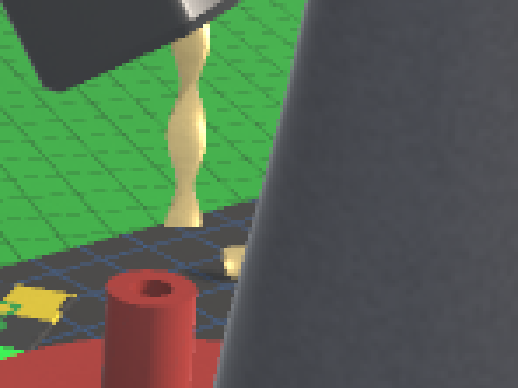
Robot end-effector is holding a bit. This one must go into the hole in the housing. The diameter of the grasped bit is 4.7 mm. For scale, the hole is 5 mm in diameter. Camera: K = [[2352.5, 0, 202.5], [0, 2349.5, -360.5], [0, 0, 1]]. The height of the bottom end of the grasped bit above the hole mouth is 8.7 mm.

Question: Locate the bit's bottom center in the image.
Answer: (183, 225)

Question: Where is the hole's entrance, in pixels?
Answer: (152, 287)

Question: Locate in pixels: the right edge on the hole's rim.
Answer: (173, 289)

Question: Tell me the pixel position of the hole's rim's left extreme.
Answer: (131, 286)

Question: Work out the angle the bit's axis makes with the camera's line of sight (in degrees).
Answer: 75

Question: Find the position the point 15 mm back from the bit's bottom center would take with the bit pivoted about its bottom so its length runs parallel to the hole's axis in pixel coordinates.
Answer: (191, 102)

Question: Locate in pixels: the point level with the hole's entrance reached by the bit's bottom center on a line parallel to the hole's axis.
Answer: (179, 295)

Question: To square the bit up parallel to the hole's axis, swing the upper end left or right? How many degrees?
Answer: 1° right

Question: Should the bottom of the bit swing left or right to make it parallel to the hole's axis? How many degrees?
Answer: 1° left

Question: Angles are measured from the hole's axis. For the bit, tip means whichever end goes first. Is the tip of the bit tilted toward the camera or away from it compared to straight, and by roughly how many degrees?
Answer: Toward the camera, 6°

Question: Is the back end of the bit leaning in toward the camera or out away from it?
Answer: away

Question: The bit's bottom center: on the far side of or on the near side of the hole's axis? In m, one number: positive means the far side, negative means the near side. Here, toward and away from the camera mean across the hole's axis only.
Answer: -0.0018
